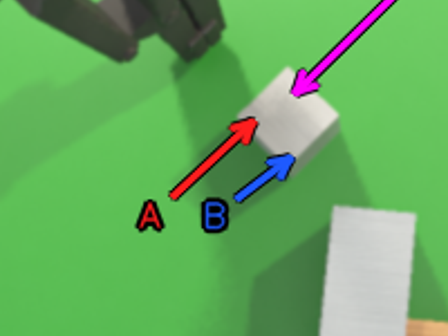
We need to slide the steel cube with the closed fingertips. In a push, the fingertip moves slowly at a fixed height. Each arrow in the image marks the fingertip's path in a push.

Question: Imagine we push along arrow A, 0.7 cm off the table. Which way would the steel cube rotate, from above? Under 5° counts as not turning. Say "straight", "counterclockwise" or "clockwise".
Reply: clockwise
